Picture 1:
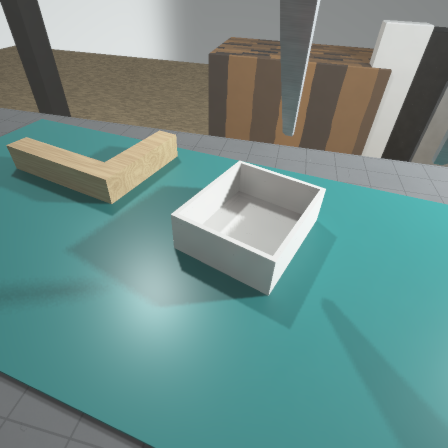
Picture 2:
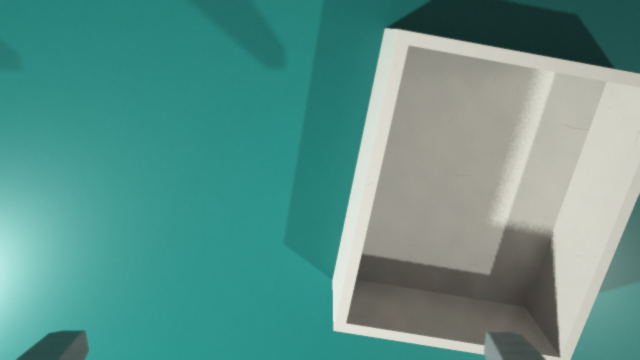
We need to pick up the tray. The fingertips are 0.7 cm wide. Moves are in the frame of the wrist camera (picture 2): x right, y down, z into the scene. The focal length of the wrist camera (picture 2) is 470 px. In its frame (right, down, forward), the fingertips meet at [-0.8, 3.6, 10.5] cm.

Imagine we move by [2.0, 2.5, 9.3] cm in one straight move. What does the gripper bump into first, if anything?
The tray

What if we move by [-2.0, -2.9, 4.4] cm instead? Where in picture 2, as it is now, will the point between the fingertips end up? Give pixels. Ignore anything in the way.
[232, 203]

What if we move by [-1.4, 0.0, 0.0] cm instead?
[220, 341]
